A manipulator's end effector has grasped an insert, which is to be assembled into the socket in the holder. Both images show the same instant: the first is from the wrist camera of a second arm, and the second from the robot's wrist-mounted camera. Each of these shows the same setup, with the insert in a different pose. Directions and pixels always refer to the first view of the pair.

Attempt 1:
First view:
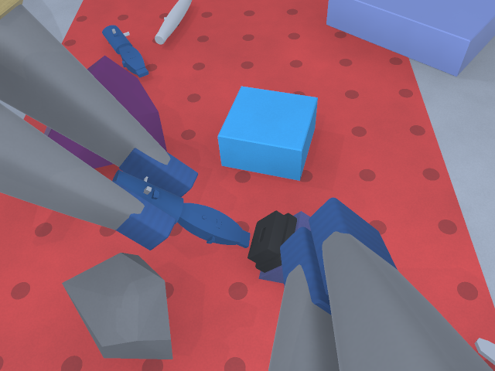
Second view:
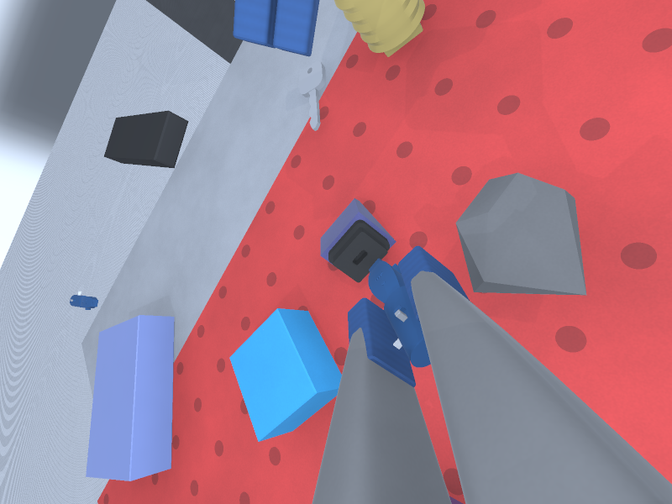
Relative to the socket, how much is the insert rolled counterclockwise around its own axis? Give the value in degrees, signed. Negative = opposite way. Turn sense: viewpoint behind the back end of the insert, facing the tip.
0
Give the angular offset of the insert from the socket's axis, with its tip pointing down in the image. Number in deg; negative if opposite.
-6
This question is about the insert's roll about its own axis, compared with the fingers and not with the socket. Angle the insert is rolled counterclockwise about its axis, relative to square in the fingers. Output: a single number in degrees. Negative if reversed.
0
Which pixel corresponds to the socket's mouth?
x=262, y=234
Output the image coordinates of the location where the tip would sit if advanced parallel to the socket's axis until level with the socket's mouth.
x=252, y=243
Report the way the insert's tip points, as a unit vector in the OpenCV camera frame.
[0.81, 0.40, 0.43]

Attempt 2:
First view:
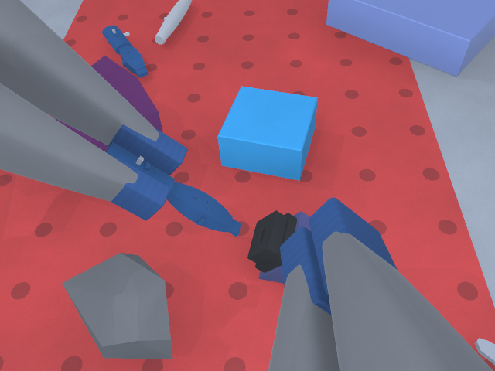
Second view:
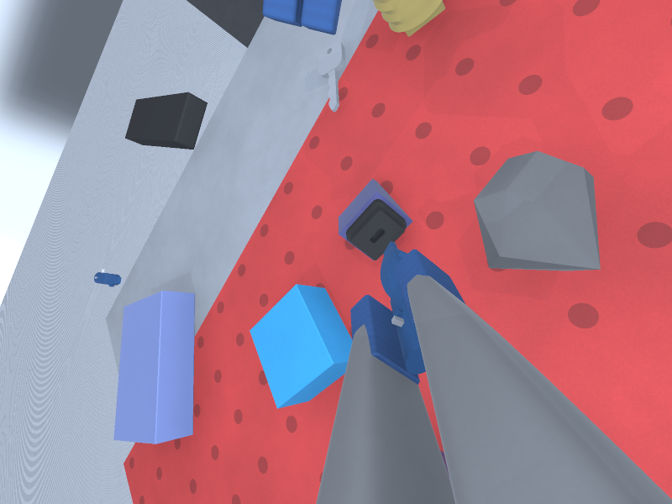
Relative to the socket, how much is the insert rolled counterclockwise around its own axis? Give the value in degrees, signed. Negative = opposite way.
15
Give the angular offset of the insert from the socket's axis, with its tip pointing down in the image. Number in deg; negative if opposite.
0
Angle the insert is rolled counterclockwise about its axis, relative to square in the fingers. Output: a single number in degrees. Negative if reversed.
15
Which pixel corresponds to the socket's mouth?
x=262, y=234
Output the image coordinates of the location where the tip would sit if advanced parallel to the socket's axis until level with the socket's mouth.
x=256, y=240
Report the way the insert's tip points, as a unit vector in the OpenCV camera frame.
[0.80, 0.50, 0.33]

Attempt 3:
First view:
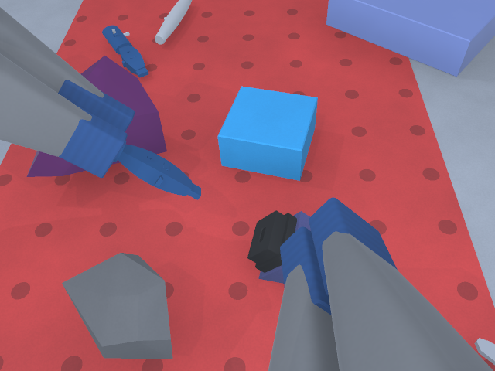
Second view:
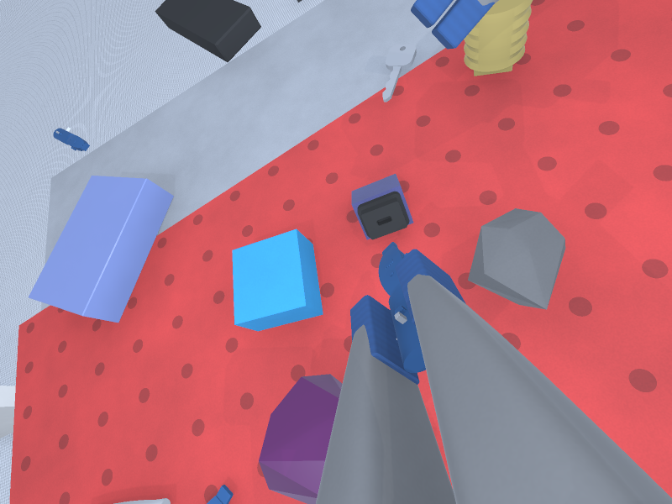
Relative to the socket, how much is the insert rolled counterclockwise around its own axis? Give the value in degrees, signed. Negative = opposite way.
27
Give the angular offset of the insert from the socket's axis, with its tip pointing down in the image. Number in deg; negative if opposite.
-2
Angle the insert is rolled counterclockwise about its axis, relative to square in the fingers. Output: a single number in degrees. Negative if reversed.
0
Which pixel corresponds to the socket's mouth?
x=262, y=234
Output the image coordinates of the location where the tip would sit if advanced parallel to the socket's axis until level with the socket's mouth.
x=265, y=232
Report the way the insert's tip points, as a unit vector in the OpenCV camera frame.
[0.81, 0.46, 0.37]

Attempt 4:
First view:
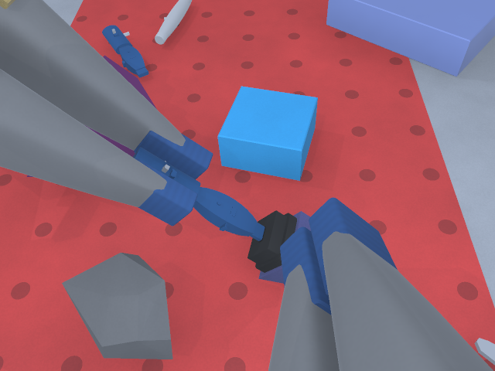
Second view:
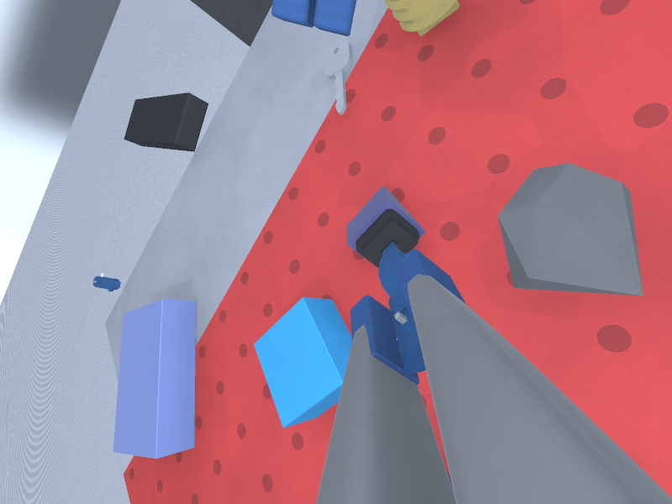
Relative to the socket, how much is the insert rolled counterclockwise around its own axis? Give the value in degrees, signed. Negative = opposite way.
0
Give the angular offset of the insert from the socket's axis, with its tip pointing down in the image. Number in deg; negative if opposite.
0
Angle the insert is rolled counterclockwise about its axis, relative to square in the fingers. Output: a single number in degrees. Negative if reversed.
0
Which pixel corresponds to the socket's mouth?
x=262, y=234
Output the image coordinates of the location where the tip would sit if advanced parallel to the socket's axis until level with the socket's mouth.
x=262, y=234
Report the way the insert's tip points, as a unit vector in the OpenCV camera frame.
[0.80, 0.50, 0.33]

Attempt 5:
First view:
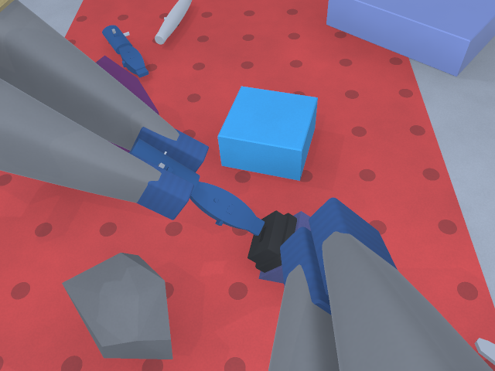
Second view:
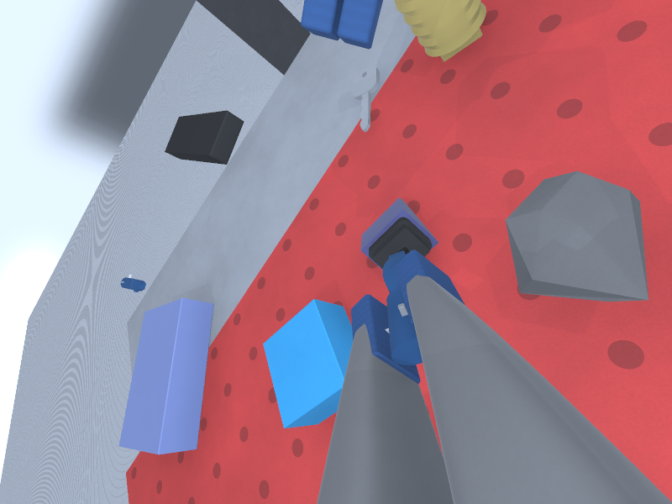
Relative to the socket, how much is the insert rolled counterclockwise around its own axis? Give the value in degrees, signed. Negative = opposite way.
-24
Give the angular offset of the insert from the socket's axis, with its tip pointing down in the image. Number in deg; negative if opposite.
0
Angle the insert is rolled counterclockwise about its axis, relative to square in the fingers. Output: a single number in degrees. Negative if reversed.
-25
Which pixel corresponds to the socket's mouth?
x=262, y=234
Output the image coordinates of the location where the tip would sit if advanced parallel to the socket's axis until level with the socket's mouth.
x=264, y=231
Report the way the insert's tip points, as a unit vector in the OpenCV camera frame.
[0.80, 0.50, 0.33]
